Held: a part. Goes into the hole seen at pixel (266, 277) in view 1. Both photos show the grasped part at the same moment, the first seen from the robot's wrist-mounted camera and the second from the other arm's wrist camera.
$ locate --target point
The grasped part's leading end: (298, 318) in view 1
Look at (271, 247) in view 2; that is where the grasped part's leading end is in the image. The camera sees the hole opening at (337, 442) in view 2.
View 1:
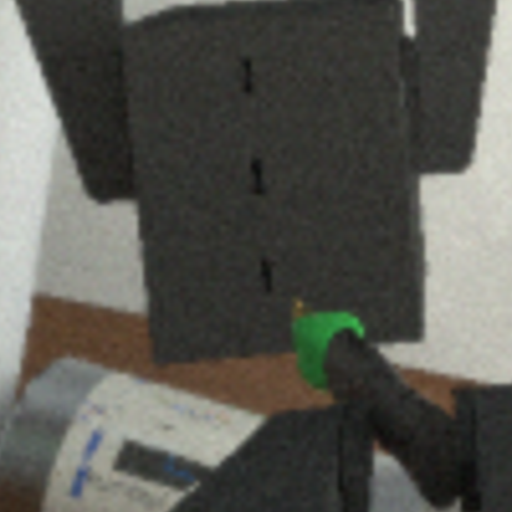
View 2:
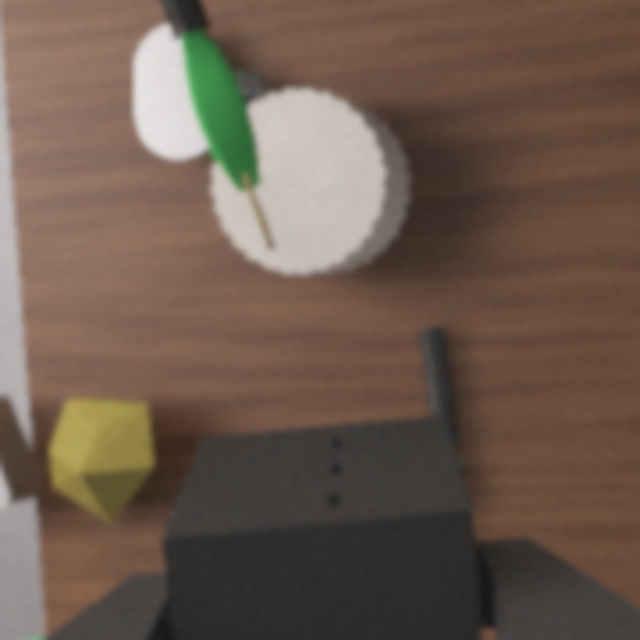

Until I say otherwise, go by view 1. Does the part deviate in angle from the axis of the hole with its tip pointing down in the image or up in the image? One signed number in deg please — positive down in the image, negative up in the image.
2
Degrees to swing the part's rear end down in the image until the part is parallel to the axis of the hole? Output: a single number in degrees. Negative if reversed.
2
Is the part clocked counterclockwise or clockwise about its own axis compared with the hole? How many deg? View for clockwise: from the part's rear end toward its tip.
Hard to tell from this view: probably between 2° clockwise and 32° counterclockwise. A closer look or another angle would help.
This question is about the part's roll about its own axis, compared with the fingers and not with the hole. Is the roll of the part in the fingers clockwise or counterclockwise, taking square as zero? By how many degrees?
Unclear from this view: somewhere between 14° clockwise and 20° counterclockwise. I'd look again from closer, or from another side.
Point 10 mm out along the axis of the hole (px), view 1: (259, 293)
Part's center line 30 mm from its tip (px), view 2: (186, 17)
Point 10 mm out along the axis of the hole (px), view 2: (329, 368)
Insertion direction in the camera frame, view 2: [0.08, 0.98, 0.20]
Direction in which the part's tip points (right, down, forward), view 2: [0.32, 0.92, 0.21]
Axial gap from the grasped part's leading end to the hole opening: 26 mm
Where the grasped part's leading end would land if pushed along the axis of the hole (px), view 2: (292, 446)
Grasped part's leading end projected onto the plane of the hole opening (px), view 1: (314, 273)
